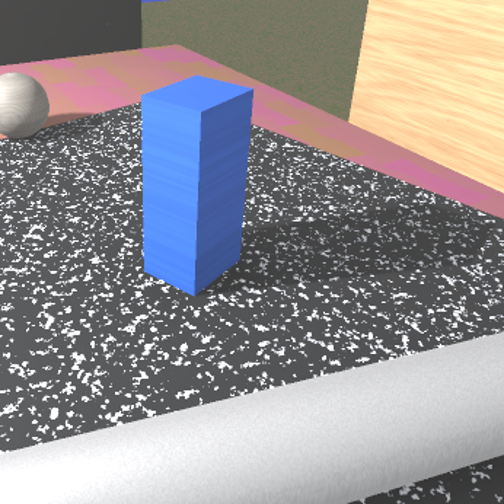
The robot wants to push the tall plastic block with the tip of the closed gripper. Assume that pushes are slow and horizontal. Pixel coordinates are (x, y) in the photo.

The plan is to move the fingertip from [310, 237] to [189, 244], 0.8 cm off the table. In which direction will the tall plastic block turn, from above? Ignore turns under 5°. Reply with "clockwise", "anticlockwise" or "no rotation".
anticlockwise
